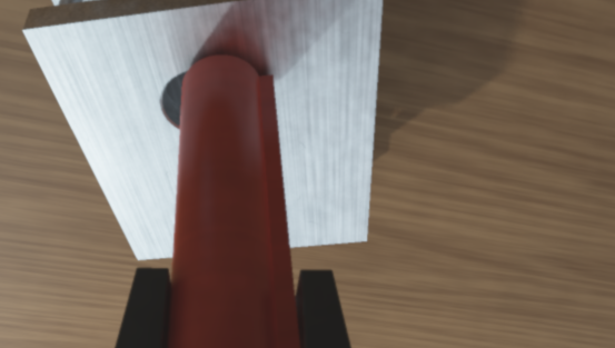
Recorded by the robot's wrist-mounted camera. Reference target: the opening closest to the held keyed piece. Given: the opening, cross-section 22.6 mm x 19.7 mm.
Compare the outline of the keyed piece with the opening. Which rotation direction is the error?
Clockwise

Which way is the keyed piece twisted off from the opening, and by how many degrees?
Clockwise, 2°

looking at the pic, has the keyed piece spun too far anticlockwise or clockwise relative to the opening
clockwise

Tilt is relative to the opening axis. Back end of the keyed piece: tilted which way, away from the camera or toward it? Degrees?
Toward the camera, 2°

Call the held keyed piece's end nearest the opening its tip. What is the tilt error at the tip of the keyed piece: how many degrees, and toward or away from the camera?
2° away from the camera

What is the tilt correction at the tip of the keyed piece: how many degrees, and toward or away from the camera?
2° toward the camera

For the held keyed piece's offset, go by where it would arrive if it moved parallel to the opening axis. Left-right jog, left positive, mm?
4 mm

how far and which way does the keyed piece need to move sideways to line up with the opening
4 mm left

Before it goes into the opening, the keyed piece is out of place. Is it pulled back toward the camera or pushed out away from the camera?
Pulled back

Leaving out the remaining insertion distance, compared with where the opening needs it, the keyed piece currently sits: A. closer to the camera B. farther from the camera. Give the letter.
A

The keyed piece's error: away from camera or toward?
Toward the camera.
